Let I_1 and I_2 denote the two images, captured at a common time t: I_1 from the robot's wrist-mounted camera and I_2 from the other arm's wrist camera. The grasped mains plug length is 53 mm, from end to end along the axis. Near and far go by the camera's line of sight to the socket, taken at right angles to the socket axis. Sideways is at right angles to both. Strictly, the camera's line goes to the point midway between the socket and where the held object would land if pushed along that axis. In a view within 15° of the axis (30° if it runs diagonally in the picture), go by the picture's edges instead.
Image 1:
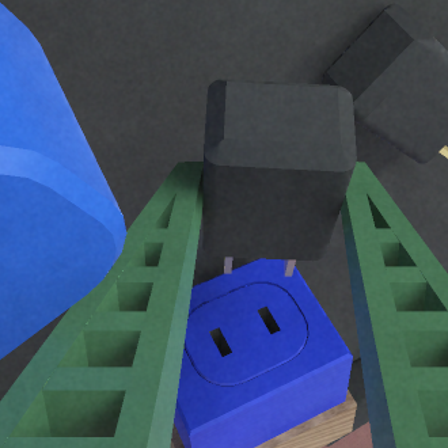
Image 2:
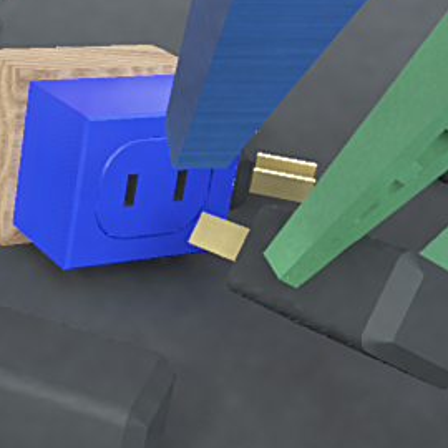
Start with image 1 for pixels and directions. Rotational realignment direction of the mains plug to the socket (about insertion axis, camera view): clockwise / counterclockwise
counterclockwise
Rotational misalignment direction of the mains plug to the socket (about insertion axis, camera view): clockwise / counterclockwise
clockwise
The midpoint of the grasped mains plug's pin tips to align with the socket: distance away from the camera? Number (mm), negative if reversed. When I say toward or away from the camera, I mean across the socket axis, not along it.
-1.0
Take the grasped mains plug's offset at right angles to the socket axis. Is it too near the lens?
No
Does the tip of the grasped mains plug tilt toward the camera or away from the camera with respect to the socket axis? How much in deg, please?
away, 9 deg
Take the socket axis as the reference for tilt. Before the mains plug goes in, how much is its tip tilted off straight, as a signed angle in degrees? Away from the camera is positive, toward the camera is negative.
+9°
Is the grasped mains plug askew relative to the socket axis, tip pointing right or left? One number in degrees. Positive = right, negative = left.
-4
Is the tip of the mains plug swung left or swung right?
It's swung left.
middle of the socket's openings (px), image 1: (244, 330)
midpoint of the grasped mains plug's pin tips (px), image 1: (258, 262)
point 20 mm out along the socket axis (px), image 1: (242, 284)
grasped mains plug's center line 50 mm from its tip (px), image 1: (280, 122)
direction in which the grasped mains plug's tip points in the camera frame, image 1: [-0.09, 0.54, 0.84]
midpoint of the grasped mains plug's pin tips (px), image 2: (220, 239)
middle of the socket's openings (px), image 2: (155, 187)
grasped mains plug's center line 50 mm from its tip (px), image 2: (429, 322)
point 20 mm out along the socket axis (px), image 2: (212, 226)
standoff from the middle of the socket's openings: 27.0 mm
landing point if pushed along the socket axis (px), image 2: (142, 186)
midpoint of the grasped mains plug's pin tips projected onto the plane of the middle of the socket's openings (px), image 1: (259, 326)
